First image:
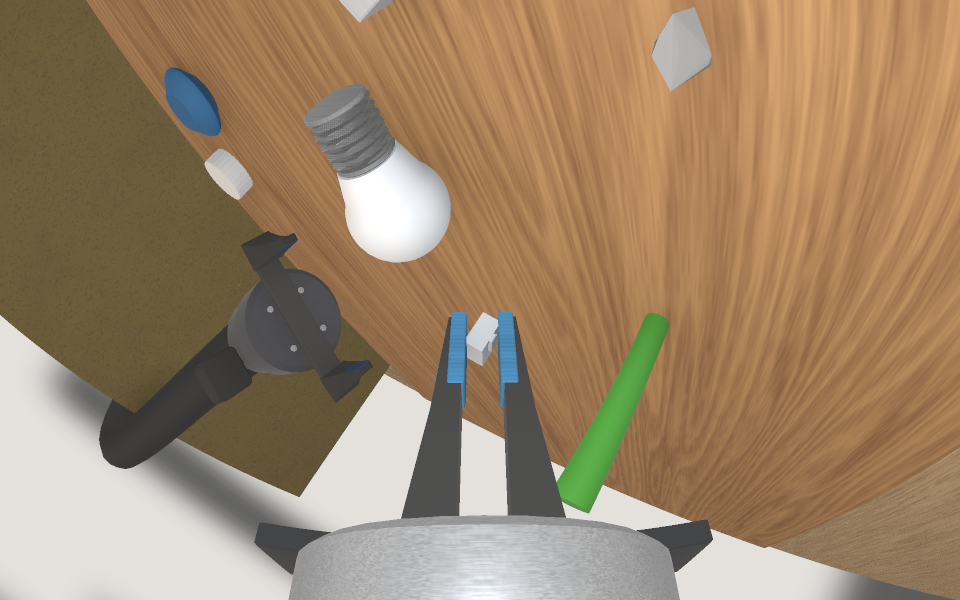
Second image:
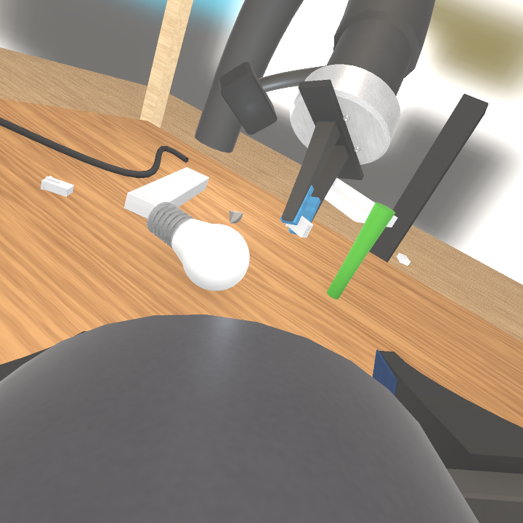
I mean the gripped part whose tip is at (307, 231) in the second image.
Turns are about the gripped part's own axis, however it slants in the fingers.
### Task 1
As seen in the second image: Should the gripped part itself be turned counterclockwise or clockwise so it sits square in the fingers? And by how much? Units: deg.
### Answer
31 deg clockwise
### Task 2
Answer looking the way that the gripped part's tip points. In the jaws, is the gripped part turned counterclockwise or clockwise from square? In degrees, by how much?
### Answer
31 deg clockwise
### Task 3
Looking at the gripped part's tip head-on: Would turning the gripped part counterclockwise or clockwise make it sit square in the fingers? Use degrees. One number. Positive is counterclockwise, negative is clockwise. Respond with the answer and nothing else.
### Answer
-31
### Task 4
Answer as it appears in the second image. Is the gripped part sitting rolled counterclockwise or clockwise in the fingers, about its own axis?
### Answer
Counterclockwise
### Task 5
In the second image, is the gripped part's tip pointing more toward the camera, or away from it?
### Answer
Toward
